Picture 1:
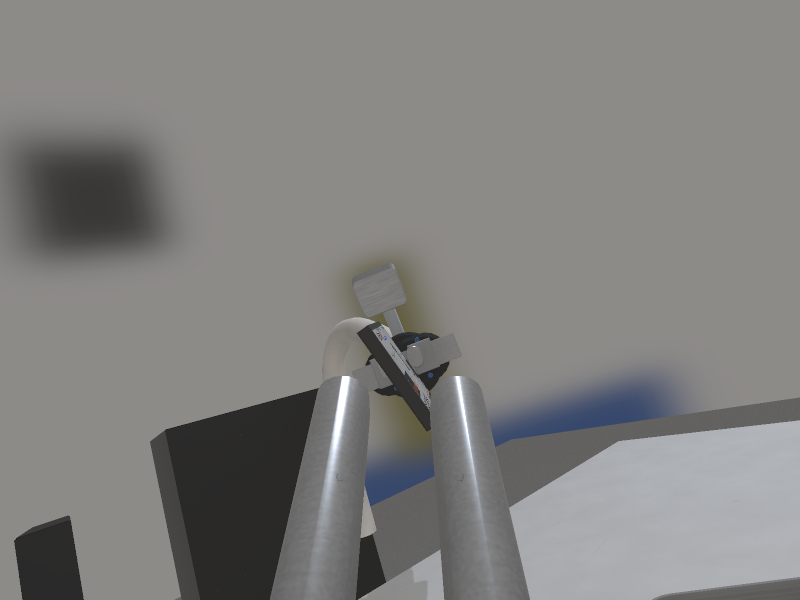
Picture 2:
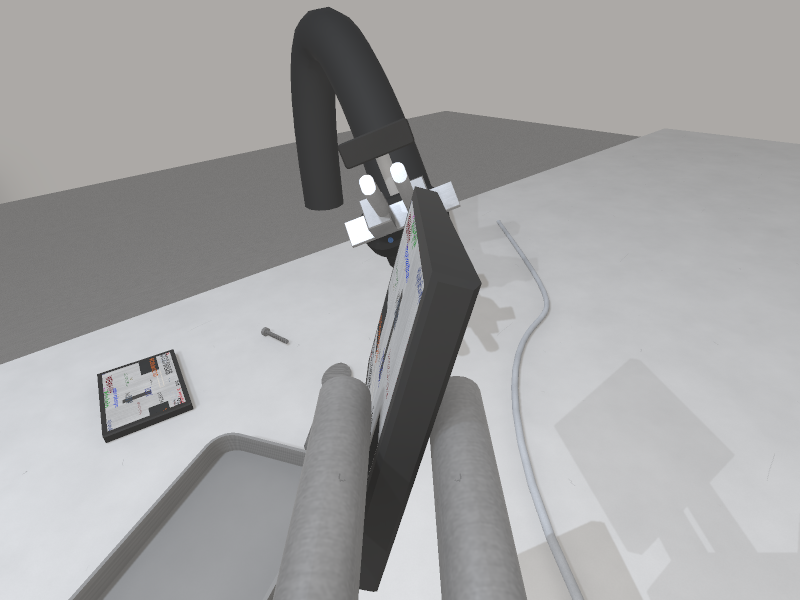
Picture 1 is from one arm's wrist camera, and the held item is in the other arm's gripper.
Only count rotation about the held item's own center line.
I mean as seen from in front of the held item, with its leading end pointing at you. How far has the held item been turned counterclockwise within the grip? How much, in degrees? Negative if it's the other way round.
15
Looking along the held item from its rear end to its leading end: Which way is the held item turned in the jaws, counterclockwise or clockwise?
clockwise
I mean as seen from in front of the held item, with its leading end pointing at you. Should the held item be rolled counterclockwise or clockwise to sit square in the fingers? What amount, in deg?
15° clockwise
